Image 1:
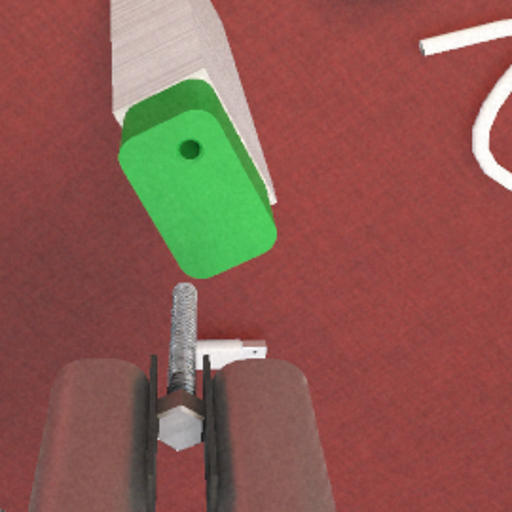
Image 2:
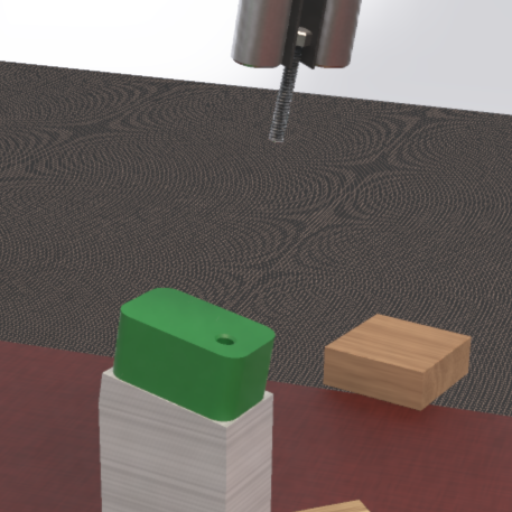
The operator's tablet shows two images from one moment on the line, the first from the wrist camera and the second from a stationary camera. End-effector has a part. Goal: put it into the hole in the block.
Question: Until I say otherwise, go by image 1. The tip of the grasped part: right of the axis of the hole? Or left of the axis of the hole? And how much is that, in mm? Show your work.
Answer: Leading end at (184, 291), hole at (190, 151)
Gap along the axis ≈ 62.2 mm
Pushed straight in, it lands at (180, 133)
Its miss has a component of 8.8 px left
Scale that way ≈ 4.25 px/mm
Offset = 8.8 / 4.25 = 2.1 mm
So: left, 2.1 mm
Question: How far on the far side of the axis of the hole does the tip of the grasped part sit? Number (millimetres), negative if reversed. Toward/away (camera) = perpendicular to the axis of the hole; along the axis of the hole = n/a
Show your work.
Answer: Image 1: leading end at (184, 291), hole at (190, 151)
Image 2: leading end at (275, 140), hole at (225, 339)
Let g be the gap along the axis, d the offset away from image 1's camera, and s the offset to the right in image 1
s ≈ -2.1 mm
In image 1 it looks 22.5 mm out along the axis: 0.43 g + 0.9 d + 0.01 s = 22.5
In image 2 it looks 54.2 mm out along the axis: 0.89 g + 0.36 d - 0.28 s = 54.2
Solving: g = 62.1 mm, d = -4.7 mm
So: -4.7
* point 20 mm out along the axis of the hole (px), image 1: (192, 192)
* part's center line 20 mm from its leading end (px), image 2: (291, 67)
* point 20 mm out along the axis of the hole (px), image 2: (236, 276)
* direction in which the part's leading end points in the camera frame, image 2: [-0.24, 0.88, 0.42]
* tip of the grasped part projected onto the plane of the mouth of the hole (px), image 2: (240, 345)
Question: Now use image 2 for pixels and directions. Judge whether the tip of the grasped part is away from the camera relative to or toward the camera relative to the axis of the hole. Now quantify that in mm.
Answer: toward, 2.4 mm
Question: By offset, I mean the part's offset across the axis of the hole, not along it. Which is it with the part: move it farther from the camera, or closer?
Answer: Move it farther from the camera, 2.4 mm.
